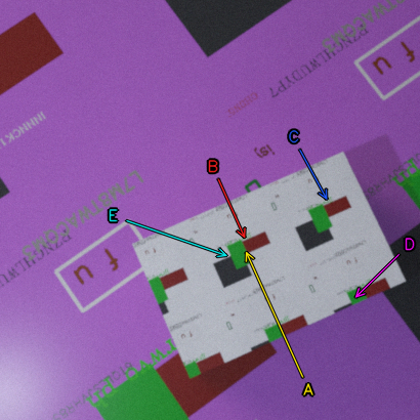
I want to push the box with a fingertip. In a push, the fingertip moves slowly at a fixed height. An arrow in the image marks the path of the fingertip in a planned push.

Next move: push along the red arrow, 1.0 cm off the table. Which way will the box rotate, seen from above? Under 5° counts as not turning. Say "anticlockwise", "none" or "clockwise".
none
